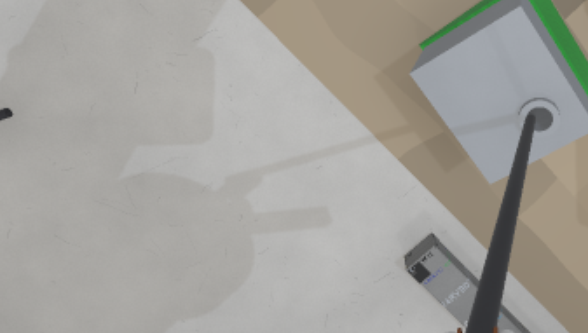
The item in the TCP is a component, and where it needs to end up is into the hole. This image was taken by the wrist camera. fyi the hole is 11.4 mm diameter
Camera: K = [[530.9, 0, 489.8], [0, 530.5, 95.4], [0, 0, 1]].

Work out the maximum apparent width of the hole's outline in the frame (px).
27

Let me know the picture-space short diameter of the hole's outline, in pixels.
24

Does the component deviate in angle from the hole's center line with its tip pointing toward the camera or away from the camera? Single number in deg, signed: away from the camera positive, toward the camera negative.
12

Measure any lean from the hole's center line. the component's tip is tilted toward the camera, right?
no

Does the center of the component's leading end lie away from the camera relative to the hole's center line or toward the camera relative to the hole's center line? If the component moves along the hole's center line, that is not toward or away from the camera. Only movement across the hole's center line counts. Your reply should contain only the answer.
Toward

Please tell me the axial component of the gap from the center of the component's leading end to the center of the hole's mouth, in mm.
6.2

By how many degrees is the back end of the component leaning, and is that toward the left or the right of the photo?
3°, toward the left.

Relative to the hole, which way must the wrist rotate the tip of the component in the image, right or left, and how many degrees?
Left, 3 degrees

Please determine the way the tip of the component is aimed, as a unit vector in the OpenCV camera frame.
[0.13, -0.18, 0.98]

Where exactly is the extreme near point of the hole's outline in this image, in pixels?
(539, 106)

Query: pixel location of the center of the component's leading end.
(530, 119)

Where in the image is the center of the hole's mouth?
(539, 119)

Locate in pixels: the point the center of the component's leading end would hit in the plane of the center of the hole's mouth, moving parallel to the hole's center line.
(530, 112)

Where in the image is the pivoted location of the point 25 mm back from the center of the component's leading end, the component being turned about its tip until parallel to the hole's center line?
(531, 148)

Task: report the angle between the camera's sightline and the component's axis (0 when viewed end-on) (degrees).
13
